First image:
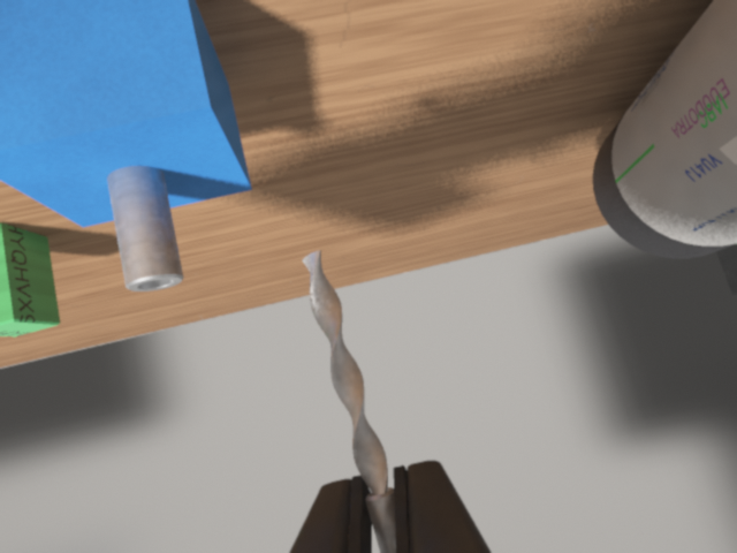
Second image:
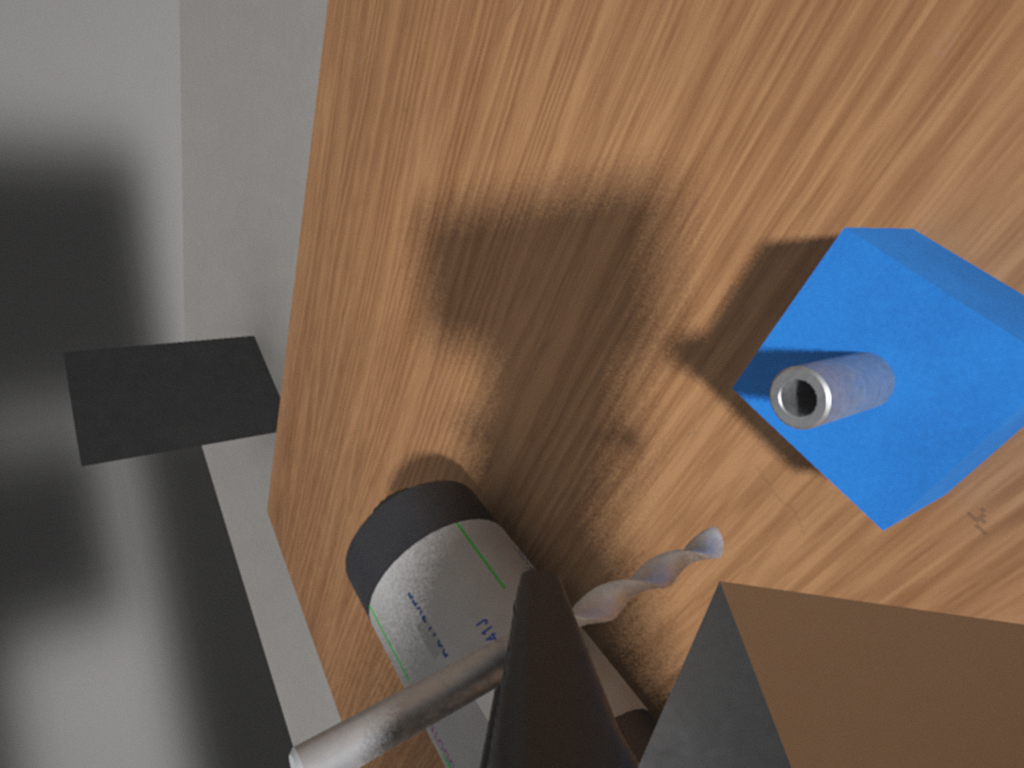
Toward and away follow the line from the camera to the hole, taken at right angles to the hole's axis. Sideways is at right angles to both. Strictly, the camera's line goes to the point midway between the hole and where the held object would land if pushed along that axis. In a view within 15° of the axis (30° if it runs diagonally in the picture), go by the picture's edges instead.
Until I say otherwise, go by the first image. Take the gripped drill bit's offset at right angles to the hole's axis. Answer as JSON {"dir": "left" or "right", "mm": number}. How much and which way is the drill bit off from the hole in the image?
{"dir": "right", "mm": 25.6}
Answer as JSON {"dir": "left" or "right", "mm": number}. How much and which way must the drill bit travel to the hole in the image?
{"dir": "left", "mm": 25.6}
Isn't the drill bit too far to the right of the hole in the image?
Yes
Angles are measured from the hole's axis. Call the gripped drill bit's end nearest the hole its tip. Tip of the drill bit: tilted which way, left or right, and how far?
2.2° to the left
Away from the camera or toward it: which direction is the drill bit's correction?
Away from the camera.
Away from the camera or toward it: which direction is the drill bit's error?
Toward the camera.
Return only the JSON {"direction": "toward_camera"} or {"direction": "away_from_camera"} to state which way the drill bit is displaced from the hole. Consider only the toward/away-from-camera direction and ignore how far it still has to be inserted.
{"direction": "toward_camera"}
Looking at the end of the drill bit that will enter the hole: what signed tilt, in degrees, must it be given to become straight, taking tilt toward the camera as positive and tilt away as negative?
2.8°
